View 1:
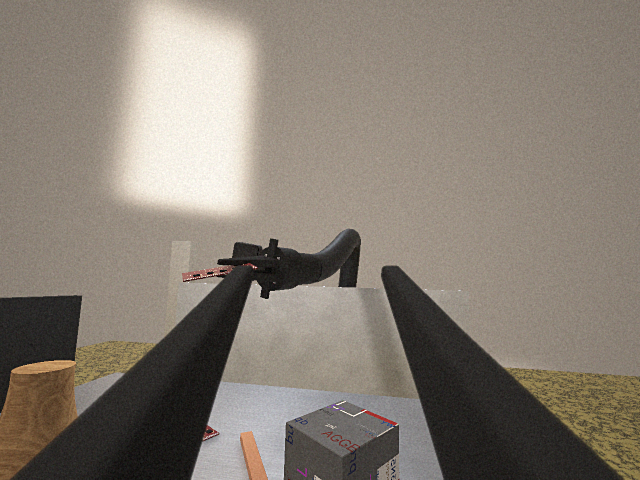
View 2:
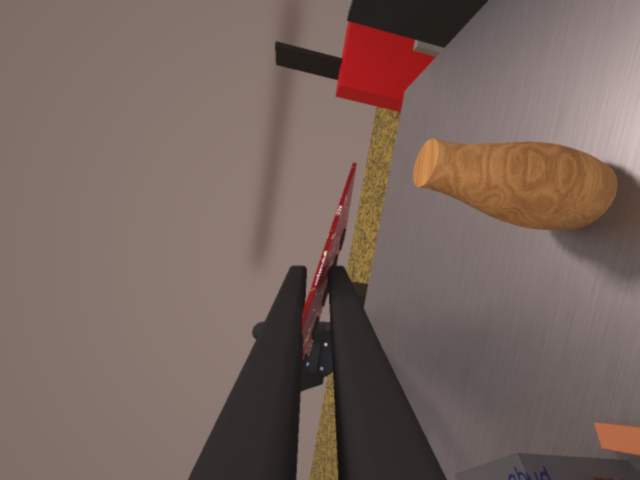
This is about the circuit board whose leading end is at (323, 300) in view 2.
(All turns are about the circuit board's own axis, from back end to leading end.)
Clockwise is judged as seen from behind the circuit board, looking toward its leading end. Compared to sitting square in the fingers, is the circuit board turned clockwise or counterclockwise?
Clockwise
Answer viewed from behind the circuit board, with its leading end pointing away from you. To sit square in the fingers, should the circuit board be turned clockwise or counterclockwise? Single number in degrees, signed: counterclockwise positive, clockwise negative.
17
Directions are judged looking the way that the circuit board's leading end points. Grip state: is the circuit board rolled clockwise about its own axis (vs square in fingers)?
Yes
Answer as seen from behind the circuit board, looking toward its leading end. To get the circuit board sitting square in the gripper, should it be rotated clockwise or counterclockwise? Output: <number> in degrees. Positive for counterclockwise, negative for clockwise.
17
